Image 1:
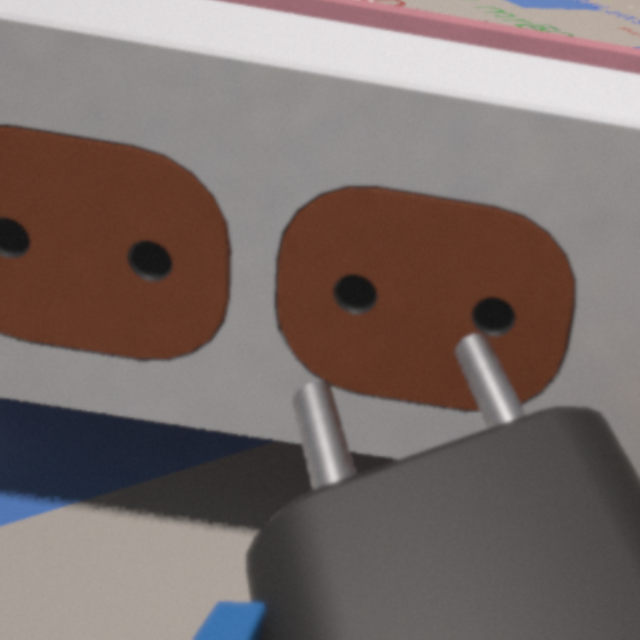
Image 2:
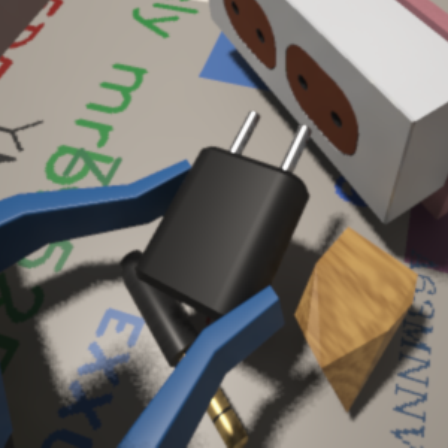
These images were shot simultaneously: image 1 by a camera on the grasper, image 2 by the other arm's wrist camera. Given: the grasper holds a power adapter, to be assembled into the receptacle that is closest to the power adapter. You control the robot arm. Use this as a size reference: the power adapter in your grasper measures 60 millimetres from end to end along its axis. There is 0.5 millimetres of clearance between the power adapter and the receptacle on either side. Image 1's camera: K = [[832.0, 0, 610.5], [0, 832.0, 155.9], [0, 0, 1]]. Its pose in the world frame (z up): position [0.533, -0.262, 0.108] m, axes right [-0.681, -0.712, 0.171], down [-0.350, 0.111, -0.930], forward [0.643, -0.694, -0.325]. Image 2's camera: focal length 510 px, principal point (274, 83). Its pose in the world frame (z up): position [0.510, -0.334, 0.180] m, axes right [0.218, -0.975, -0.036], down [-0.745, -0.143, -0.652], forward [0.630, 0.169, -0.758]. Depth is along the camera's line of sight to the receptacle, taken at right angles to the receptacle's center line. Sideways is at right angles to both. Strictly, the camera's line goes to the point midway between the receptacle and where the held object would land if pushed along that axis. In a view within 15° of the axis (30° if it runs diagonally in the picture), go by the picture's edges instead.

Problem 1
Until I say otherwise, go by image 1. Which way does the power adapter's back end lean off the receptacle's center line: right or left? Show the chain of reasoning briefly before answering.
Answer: Tip at (394, 367)
30 mm back along its center line: (479, 599)
If it were straight, that would be at (300, 567)
The difference has a component of 182.1 px right
At about 11.16 px/mm, that's 182.1 / 11.16 = 16.3 mm
Its back end leans asin(16.3 / 30) = 33° that way, so its tip points left
So: right

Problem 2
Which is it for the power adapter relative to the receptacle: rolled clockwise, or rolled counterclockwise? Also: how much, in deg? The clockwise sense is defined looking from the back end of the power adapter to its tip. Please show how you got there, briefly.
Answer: Across its tip, its midline runs from (292, 398) to (486, 339)
Matched to the receptacle, that would run from (291, 388) to (485, 349)
So it's rolled about 9° counterclockwise
So: counterclockwise, 9°

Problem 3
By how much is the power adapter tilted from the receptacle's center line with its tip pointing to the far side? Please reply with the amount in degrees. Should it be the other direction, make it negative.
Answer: -3

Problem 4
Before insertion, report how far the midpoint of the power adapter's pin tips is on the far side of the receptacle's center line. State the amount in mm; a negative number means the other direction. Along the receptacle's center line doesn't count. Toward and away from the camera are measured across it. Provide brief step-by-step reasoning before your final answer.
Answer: Image 1: tip at (394, 367), receptacle at (424, 305)
Image 2: tip at (280, 120), receptacle at (318, 100)
Let g be the gap along the axis, d the offset away from image 1's camera, and s the offset to the right in image 1
s ≈ -0.1 mm
In image 1 it looks 8.0 mm out along the axis: 0.53 g + 0.85 d = 8.0
In image 2 it looks 14.1 mm out along the axis: 0.92 g + 0.37 d - 0.11 s = 14.1
Solving: g = 15.4 mm, d = -0.2 mm
So: -0.2
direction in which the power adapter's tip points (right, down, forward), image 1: [-0.45, -0.55, 0.71]
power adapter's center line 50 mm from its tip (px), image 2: (205, 269)
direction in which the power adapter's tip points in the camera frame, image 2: [0.43, -0.81, 0.41]
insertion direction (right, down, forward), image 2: [0.84, -0.43, 0.33]
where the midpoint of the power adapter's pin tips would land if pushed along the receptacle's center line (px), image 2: (318, 99)
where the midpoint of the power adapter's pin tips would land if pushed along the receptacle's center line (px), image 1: (424, 304)
